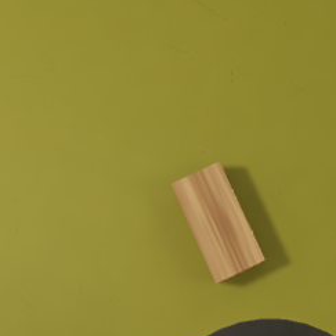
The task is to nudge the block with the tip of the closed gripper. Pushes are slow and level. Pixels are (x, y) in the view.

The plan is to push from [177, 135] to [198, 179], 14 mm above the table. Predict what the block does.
It slides along with almost no turn.
